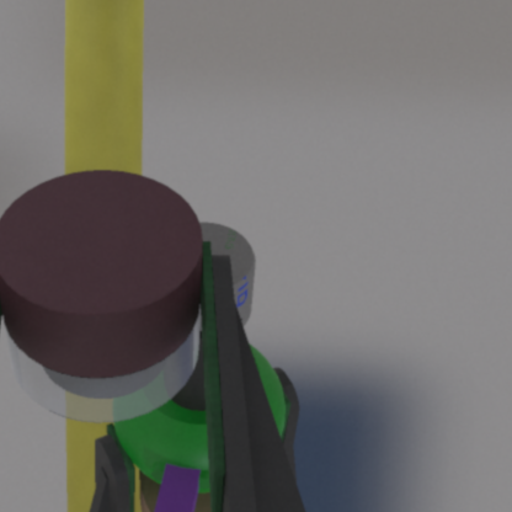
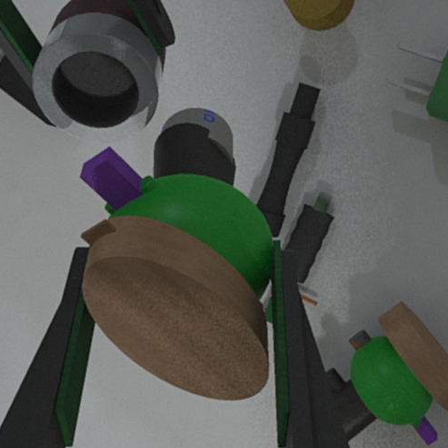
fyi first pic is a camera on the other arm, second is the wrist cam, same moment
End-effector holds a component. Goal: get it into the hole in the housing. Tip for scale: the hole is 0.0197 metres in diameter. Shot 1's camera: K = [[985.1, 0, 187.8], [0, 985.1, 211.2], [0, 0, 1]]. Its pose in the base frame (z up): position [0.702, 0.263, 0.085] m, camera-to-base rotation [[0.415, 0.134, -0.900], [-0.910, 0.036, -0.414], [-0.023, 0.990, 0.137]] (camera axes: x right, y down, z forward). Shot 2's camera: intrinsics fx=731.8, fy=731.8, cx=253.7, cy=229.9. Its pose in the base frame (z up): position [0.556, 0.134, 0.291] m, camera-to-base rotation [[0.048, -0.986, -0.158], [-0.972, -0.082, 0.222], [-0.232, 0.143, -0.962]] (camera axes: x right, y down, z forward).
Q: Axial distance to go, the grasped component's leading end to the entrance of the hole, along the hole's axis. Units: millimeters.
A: 0.8 mm

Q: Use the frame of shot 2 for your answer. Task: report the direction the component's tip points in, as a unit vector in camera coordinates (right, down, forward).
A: [-0.02, -0.64, 0.76]

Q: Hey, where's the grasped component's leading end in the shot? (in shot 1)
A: (204, 255)

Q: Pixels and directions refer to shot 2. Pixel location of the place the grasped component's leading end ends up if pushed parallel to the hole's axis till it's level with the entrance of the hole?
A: (197, 135)

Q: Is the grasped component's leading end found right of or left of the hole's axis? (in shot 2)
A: Right

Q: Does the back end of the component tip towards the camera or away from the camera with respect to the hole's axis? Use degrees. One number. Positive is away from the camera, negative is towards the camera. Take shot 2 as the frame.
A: 0

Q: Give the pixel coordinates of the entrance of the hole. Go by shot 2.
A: (95, 91)

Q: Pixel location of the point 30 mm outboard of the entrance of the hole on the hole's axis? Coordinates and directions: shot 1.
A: (111, 454)

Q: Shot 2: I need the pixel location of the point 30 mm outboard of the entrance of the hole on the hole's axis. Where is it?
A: (73, 163)

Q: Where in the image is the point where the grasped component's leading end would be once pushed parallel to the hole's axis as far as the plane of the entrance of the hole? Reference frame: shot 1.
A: (204, 252)

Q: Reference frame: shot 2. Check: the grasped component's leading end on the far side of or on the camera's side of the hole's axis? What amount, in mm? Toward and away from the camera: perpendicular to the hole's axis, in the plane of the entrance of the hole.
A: 6.5 mm to the far side

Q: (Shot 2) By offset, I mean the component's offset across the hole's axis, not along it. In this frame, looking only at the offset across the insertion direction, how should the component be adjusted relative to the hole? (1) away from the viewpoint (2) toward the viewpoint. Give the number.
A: 2

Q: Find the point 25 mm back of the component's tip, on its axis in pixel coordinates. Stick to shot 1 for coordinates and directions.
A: (201, 347)

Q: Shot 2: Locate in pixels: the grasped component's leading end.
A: (197, 137)

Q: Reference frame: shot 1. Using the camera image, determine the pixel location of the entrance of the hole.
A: (104, 345)

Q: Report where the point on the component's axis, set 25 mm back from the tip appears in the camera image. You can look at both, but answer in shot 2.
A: (192, 198)

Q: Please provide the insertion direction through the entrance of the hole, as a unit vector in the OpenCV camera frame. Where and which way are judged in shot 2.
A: [-0.02, -0.64, 0.76]

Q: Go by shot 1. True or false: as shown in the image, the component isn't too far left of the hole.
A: True

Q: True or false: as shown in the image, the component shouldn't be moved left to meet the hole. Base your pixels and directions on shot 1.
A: False
